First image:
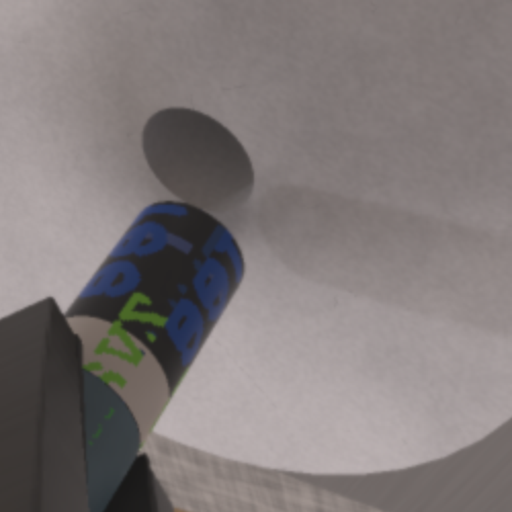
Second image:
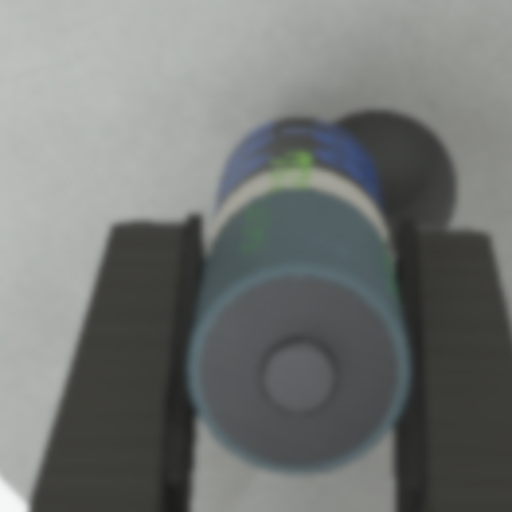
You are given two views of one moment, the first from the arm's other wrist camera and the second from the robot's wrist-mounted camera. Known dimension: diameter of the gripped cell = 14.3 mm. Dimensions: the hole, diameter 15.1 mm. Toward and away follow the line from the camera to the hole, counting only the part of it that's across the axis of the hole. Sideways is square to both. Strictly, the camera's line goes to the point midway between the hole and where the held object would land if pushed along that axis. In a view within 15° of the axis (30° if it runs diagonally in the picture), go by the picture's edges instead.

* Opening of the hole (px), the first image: [196, 160]
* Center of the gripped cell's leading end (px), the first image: [188, 249]
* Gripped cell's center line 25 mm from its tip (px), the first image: [90, 395]
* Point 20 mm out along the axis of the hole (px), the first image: [110, 264]
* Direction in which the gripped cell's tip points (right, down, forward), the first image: [0.49, -0.47, 0.73]
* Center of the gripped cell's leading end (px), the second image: [298, 194]
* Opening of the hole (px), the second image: [376, 190]
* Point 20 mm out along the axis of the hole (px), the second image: [384, 222]
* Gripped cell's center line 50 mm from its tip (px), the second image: [298, 372]
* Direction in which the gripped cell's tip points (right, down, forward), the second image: [0.00, -0.21, 0.98]
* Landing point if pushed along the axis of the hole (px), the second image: [298, 182]
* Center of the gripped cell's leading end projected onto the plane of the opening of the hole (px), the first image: [219, 209]
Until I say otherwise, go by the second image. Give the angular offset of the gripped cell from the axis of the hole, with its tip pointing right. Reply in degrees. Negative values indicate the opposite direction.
0
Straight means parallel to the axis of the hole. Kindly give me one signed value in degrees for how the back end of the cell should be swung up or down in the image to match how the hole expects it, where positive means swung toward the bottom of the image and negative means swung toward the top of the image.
-5°
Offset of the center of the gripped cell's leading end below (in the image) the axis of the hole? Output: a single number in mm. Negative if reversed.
-0.7
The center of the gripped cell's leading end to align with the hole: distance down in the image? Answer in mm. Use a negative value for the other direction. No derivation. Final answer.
0.7
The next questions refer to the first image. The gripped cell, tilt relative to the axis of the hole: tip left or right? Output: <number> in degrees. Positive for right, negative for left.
-2
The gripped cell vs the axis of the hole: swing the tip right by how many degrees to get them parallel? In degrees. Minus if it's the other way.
2
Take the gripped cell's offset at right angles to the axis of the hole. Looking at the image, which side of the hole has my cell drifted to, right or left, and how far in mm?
Right, 5.8 mm
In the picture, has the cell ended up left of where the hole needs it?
No
